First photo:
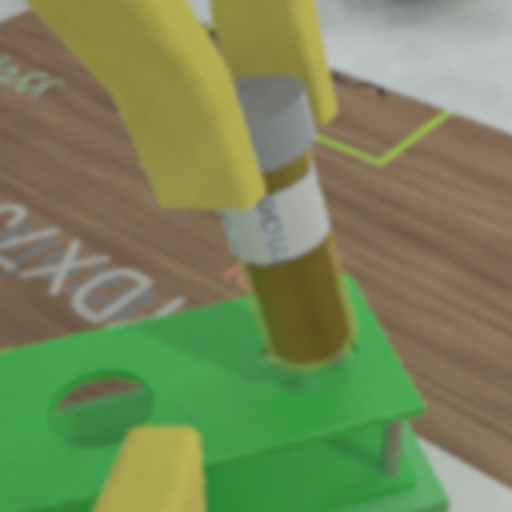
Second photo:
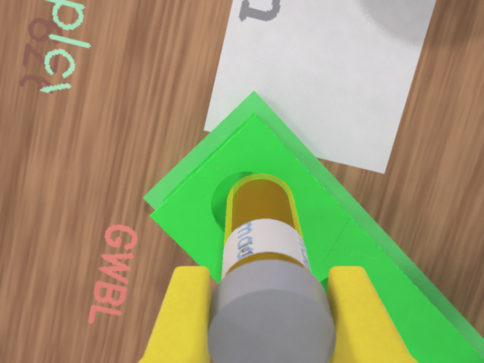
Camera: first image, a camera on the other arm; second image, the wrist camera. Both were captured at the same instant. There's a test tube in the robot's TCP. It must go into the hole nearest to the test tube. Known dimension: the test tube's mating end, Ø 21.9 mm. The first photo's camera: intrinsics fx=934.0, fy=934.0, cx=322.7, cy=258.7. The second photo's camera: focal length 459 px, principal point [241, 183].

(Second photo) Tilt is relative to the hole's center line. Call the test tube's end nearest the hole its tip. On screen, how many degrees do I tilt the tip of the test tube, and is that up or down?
14°, down
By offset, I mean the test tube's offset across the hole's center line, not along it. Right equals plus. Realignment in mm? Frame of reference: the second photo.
-4.5 mm
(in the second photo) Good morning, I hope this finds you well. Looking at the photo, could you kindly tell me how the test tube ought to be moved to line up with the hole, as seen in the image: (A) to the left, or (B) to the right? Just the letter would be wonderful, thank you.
A
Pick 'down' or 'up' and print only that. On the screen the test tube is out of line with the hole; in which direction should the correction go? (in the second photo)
down
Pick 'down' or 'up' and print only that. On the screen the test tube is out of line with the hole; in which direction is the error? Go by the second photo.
up
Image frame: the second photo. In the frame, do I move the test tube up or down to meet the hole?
down
